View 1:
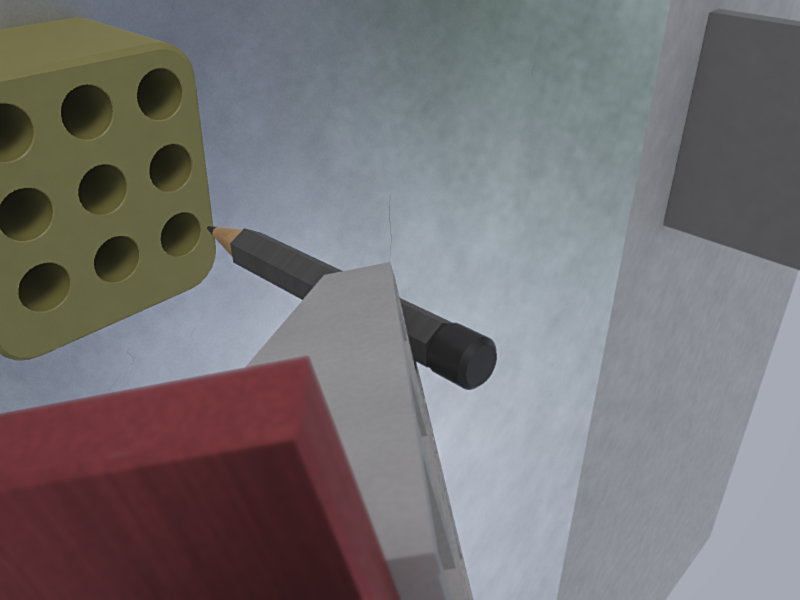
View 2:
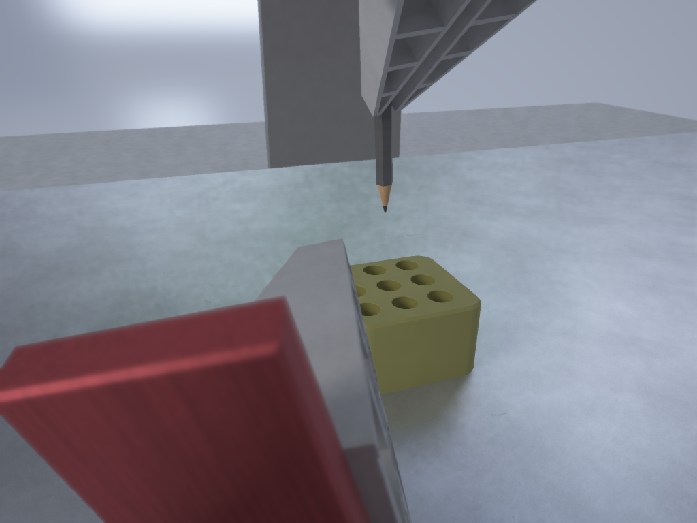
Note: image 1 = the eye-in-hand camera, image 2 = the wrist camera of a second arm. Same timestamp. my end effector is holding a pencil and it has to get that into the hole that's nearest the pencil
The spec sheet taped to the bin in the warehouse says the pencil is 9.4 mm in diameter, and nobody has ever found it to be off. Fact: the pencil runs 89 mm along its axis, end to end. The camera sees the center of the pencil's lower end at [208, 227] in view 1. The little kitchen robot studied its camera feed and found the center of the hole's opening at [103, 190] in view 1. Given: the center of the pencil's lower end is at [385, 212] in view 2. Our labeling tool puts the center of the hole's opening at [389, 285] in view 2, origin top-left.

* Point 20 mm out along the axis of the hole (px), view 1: [144, 212]
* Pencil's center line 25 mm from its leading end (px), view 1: [265, 256]
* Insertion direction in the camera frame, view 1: [-0.74, -0.36, 0.56]
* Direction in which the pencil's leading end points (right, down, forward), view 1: [-0.67, -0.32, 0.67]
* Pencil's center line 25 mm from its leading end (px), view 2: [384, 169]
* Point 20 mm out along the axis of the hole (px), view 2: [390, 253]
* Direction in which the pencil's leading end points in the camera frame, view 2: [0.06, 0.85, 0.53]
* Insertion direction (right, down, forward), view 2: [0.00, 0.91, 0.41]
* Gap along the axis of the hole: 43.3 mm
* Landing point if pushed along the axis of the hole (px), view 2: [382, 283]
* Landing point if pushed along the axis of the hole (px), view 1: [112, 178]
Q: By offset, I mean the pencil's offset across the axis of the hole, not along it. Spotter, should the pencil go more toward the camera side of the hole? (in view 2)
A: Yes
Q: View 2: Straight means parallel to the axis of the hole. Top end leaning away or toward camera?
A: toward
